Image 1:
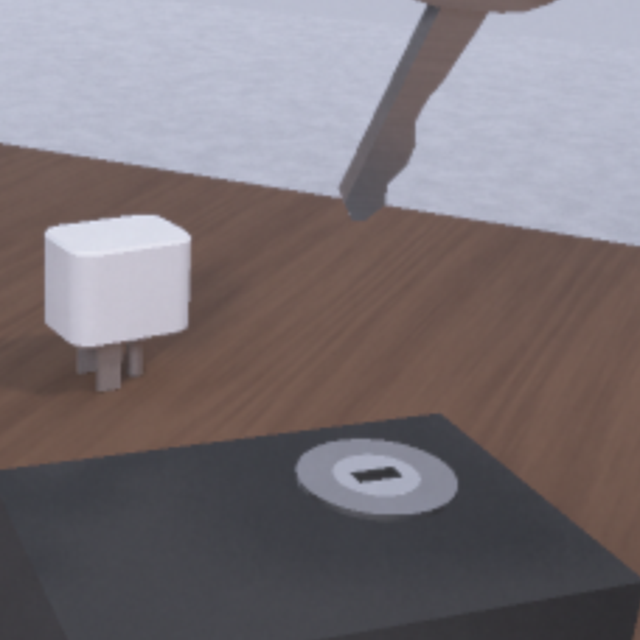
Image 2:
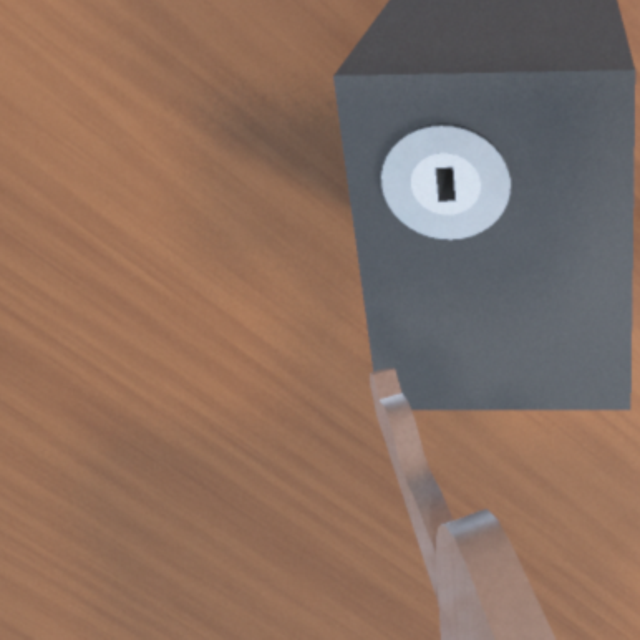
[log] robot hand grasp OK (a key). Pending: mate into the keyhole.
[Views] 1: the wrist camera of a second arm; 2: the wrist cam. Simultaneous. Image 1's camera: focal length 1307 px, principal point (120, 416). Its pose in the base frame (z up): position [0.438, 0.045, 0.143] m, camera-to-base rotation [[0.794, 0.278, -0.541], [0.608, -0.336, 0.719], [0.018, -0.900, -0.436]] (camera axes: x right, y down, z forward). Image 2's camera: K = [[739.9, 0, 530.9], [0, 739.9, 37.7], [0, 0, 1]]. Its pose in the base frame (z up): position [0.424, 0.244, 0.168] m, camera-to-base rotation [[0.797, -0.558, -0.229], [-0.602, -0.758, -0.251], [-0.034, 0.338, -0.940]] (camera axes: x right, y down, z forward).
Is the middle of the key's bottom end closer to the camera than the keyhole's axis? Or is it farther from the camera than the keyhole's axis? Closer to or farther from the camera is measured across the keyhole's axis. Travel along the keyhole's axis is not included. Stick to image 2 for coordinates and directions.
Farther

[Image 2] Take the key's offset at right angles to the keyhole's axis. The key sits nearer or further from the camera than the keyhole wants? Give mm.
Further, 6.6 mm.

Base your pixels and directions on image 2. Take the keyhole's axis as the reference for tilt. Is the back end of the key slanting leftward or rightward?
It slants rightward.

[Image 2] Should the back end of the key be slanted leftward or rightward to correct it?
It should be slanted leftward.

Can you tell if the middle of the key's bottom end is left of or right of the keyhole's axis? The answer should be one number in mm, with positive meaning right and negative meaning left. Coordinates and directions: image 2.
-1.6

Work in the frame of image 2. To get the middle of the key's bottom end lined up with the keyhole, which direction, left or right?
Right

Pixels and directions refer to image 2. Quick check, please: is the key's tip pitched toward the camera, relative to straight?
No

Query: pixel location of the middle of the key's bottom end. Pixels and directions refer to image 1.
(354, 213)

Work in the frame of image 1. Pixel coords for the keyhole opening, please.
(376, 474)

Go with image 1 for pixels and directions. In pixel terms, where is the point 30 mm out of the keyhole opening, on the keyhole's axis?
(399, 279)

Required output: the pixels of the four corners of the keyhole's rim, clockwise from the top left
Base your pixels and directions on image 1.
(349, 472), (392, 466), (403, 477), (359, 483)

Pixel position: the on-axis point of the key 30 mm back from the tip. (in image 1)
(452, 21)

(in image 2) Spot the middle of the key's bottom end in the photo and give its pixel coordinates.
(380, 376)

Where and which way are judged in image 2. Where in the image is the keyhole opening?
(445, 184)

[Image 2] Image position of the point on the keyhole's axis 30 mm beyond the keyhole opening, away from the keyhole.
(415, 296)

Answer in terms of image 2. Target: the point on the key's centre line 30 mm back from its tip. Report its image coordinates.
(448, 566)

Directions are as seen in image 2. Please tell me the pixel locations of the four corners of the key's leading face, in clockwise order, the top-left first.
(369, 372), (390, 366), (391, 379), (370, 385)

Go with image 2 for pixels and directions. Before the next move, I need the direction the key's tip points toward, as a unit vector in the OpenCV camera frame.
[-0.40, -0.20, 0.89]

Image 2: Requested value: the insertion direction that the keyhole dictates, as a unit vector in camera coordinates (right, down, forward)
[0.03, -0.34, 0.94]

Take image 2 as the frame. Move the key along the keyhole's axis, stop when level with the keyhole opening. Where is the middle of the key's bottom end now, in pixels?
(428, 212)

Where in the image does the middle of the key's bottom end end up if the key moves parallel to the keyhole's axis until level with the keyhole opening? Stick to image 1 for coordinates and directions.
(329, 468)

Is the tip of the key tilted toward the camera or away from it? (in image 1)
away

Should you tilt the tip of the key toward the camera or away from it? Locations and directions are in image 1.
toward

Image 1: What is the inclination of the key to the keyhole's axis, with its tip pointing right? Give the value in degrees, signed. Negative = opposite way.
-18

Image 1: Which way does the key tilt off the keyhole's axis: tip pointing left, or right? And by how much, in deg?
Left, 18°
